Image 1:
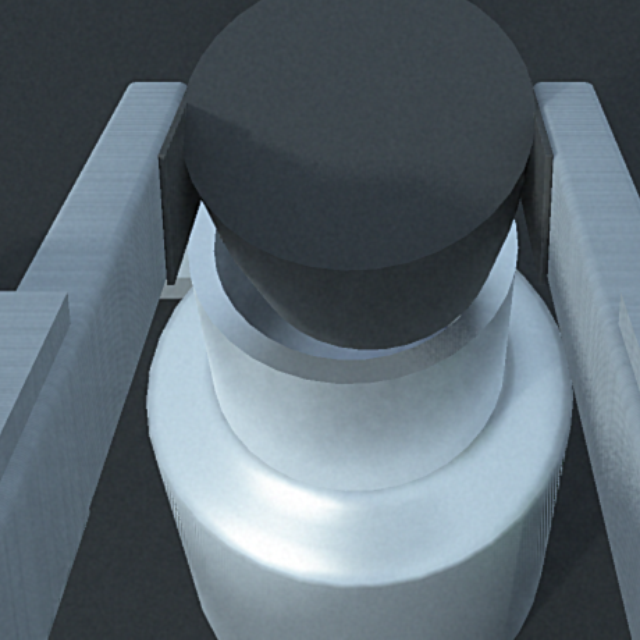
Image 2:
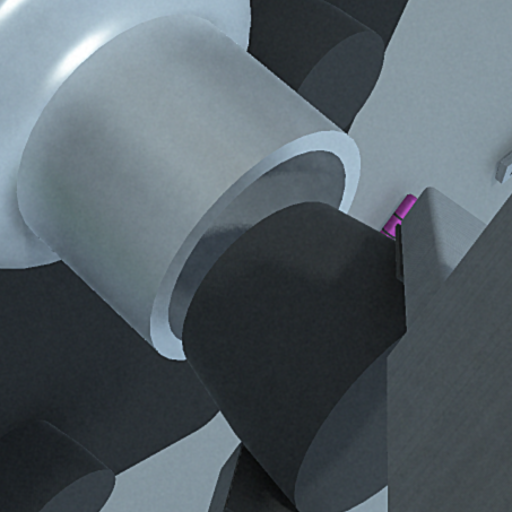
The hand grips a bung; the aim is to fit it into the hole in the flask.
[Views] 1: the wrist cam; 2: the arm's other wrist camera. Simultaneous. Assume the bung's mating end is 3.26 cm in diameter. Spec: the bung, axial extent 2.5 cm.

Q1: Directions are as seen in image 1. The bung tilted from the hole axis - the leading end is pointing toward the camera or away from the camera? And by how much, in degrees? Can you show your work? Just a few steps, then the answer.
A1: If it were straight, the bung would be seen about 36° from end-on
It's seen about 28° from end-on
Its tail end leans 36 - 28 = 8° toward the camera, so its leading end points away from the camera
Answer: away, 8°

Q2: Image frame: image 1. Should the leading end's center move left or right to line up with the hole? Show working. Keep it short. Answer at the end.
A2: Leading end at [372, 234], hole at [353, 238]
Gap along the axis ≈ 5.8 mm
Pushed straight in, it lands at [373, 264]
Its miss has a component of 19.0 px right
Scale that way ≈ 8.54 px/mm
Offset = 19.0 / 8.54 = 2.2 mm
Answer: left

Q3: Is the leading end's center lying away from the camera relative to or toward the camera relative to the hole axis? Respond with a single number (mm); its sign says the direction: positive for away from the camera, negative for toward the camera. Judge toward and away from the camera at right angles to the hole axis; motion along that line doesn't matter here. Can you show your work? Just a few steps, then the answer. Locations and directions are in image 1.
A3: Image 1: leading end at [372, 234], hole at [353, 238]
Image 2: leading end at [267, 290], hole at [260, 250]
Let g be the gap along the axis, d the offset away from image 1's camera, and s the offset to the right in image 1
s ≈ 2.2 mm
In image 1 it looks 0.3 mm out along the axis: 0.58 g + 0.81 d - 0.01 s = 0.3
In image 2 it looks 4.2 mm out along the axis: 0.92 g + 0.37 d + 0.14 s = 4.2
Solving: g = 5.7 mm, d = -3.7 mm
Answer: -3.7
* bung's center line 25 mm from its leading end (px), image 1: [357, 113]
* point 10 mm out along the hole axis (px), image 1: [350, 186]
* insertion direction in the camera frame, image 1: [0.01, 0.64, 0.77]
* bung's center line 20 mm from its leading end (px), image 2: [371, 385]
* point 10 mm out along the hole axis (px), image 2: [312, 296]
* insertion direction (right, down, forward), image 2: [-0.72, -0.64, 0.26]
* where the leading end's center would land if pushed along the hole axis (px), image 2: [237, 263]
